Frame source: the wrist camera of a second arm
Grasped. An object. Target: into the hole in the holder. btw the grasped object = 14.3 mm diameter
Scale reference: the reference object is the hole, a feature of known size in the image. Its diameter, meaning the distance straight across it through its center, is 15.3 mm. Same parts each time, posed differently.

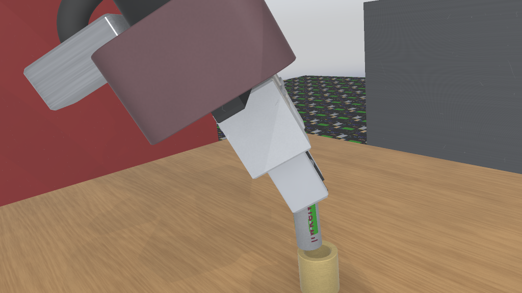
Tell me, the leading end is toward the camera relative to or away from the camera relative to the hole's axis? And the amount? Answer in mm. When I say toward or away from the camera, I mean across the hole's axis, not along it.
Toward, 0.9 mm
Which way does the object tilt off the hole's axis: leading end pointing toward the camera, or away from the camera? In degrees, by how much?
0 deg
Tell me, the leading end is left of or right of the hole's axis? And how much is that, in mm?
Left, 4.2 mm
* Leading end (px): [309, 244]
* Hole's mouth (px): [317, 250]
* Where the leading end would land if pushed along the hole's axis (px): [310, 251]
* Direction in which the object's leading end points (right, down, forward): [0.14, 0.95, 0.28]

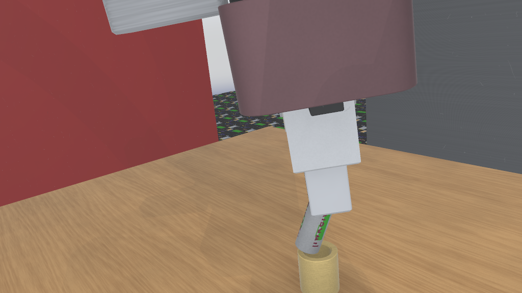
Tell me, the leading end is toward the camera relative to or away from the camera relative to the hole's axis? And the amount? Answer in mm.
Away, 0.1 mm
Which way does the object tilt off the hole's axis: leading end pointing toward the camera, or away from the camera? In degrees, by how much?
Away, 1 deg
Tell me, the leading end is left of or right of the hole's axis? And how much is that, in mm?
Left, 5.8 mm
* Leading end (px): [306, 246]
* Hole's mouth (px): [317, 250]
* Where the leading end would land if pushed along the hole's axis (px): [307, 250]
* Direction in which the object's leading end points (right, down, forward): [-0.25, 0.91, 0.32]

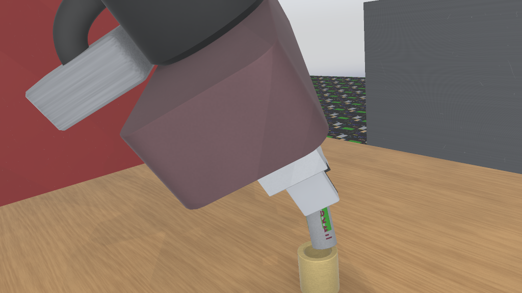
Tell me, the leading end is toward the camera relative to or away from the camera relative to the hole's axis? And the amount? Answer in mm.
Away, 0.5 mm
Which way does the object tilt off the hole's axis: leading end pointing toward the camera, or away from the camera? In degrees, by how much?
Toward, 13 deg
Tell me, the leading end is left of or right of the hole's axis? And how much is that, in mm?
Right, 4.4 mm
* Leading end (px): [324, 245]
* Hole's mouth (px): [317, 250]
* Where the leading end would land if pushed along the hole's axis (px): [325, 249]
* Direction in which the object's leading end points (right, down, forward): [0.21, 0.98, 0.04]

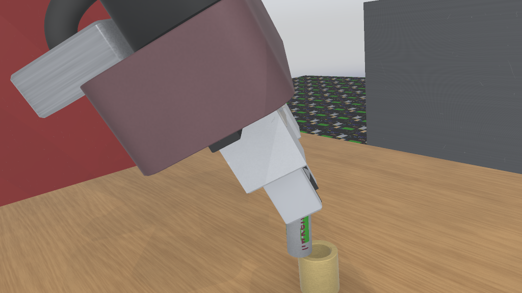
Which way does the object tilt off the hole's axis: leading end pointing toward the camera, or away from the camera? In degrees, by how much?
Away, 4 deg
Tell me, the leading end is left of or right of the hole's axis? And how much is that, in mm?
Left, 10.1 mm
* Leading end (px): [299, 250]
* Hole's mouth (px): [317, 250]
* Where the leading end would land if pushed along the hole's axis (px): [299, 251]
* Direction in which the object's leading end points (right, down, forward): [0.07, 0.93, 0.36]

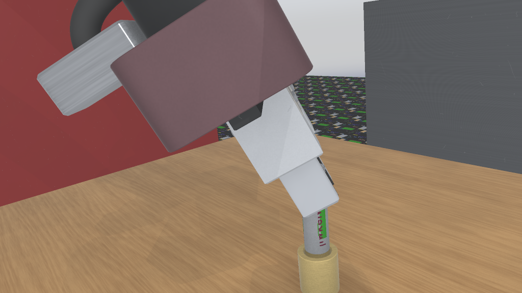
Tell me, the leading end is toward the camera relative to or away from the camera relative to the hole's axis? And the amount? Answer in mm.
0.0 mm
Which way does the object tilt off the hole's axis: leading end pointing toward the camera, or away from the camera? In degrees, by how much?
0 deg
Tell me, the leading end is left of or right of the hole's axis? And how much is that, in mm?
0.0 mm
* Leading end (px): [317, 248]
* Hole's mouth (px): [317, 250]
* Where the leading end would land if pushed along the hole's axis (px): [317, 250]
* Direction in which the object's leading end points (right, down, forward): [0.10, 0.95, 0.29]
